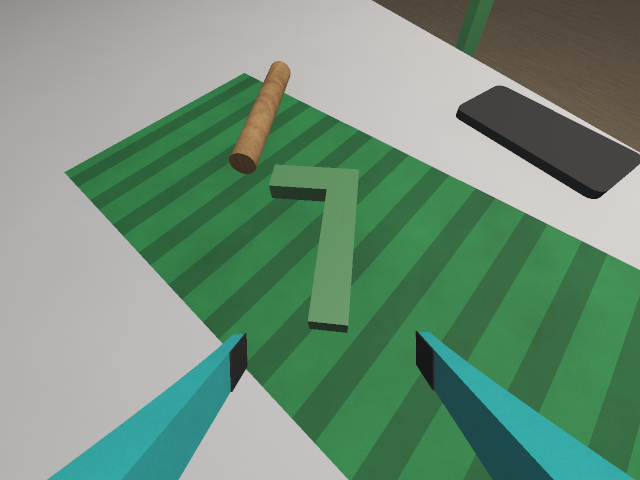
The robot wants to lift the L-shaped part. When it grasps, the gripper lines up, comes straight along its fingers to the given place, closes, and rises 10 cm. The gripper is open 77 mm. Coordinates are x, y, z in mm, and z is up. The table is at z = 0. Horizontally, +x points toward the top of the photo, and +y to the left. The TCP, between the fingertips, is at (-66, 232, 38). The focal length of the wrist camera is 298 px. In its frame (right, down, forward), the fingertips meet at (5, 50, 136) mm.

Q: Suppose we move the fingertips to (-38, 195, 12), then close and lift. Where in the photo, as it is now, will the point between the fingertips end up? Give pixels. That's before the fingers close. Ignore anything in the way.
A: (393, 309)

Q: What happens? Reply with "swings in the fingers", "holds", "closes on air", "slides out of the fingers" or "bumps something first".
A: bumps something first
